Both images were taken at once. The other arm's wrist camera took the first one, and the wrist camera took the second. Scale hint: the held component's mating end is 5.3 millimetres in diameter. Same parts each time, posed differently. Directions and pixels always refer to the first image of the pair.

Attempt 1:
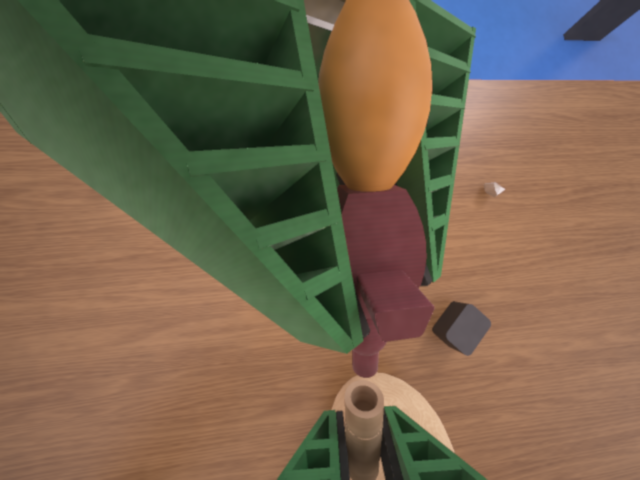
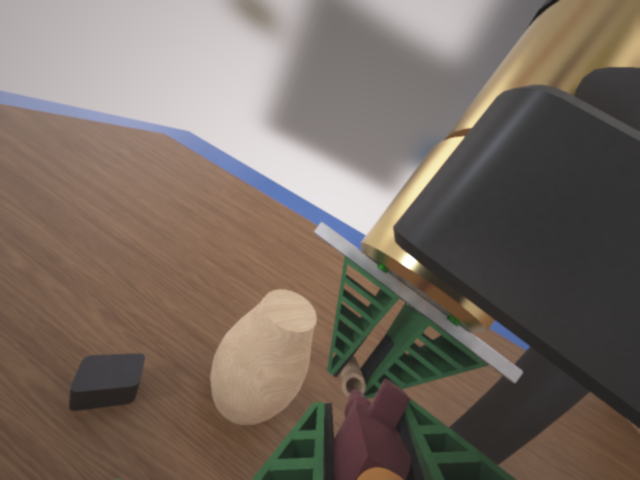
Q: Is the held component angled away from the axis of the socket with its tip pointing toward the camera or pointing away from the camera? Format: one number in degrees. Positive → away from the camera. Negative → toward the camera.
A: 0
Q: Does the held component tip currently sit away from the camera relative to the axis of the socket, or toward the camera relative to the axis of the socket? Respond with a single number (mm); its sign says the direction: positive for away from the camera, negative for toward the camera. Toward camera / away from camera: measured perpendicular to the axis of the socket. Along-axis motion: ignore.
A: 0.0
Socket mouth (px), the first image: (364, 397)
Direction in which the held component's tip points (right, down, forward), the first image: [0.04, 0.92, 0.39]

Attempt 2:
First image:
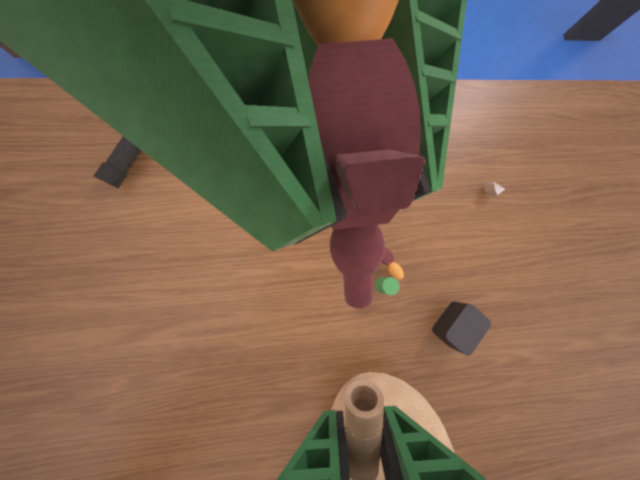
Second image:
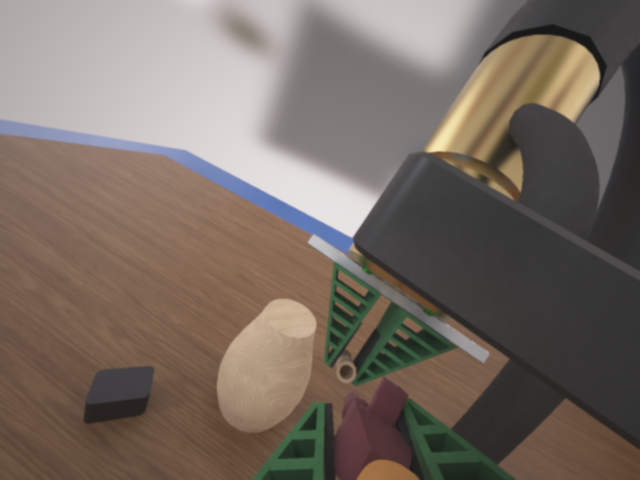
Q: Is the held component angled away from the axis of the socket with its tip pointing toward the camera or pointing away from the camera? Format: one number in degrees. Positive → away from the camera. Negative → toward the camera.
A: 3
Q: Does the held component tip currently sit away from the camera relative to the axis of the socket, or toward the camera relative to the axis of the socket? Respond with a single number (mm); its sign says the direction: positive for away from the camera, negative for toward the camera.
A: 0.8
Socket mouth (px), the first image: (364, 397)
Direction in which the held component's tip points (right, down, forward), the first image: [0.09, 0.90, 0.43]

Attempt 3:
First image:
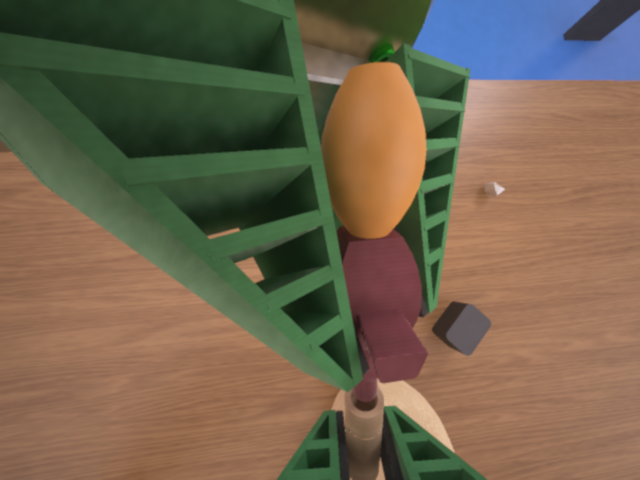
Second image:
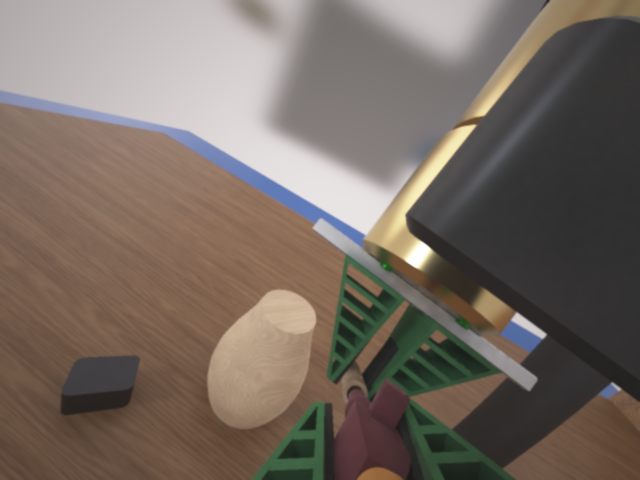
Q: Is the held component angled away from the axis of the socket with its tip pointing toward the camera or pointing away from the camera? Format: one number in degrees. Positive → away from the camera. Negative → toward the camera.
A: 0
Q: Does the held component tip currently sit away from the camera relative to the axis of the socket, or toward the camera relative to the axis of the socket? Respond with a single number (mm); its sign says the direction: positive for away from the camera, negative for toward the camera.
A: -0.2
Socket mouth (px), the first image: (364, 397)
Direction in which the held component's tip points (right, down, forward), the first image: [0.04, 0.92, 0.39]
